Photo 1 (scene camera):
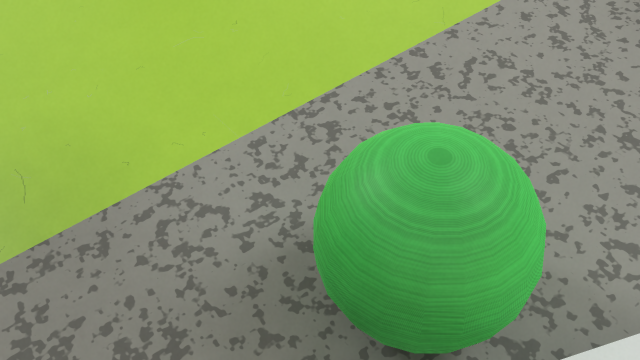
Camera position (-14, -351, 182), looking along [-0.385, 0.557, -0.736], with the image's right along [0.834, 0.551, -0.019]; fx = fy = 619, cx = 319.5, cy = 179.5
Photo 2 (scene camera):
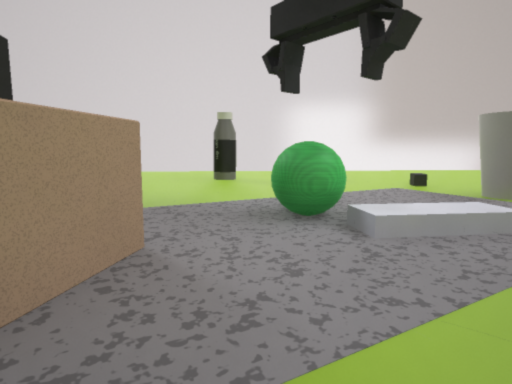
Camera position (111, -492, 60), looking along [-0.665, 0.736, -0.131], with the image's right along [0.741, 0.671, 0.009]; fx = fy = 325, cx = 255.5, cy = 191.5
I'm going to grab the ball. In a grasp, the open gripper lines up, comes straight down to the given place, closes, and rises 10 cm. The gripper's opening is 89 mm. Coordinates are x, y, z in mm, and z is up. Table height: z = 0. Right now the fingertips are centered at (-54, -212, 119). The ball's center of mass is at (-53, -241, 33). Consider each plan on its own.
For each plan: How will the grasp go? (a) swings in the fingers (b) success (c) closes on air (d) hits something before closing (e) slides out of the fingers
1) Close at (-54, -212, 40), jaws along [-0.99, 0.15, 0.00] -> e
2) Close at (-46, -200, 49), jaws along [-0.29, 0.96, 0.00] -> d
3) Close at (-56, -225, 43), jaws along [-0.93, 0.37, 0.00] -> b
